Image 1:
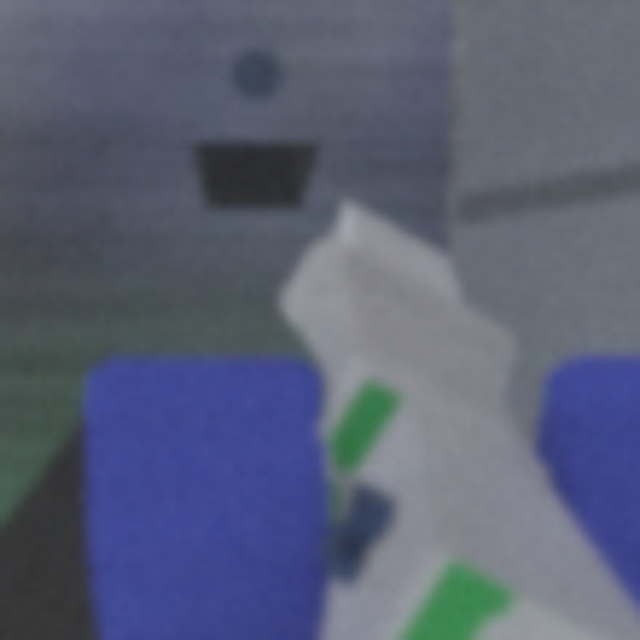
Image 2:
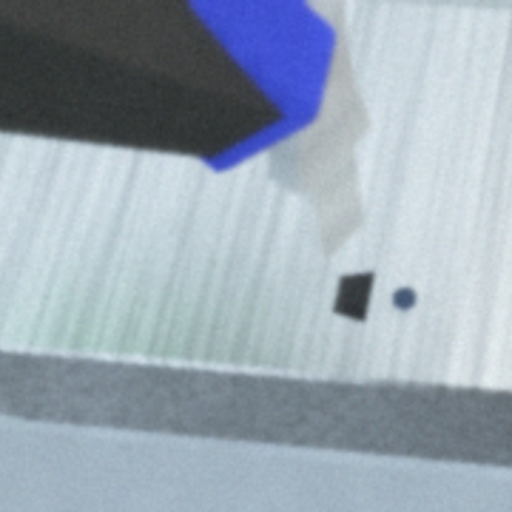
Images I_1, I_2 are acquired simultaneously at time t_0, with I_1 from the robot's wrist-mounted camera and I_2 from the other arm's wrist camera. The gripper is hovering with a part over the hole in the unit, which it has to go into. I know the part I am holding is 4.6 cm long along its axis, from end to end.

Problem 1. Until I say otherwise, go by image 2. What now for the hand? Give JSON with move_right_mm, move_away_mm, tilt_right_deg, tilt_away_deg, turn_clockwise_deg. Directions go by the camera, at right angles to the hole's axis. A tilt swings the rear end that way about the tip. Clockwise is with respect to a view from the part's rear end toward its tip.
{"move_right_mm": 0.9, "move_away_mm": 4.1, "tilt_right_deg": 0, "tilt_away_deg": 0, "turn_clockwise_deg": -30}
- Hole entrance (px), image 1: (255, 175)
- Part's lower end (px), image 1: (381, 252)
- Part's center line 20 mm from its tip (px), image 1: (424, 422)
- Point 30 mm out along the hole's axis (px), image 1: (294, 412)
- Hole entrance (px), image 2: (353, 295)
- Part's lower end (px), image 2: (333, 238)
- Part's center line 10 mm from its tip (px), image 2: (318, 140)
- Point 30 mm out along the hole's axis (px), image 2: (312, 0)
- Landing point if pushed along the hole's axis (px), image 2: (348, 337)
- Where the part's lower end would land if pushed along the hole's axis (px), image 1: (359, 169)
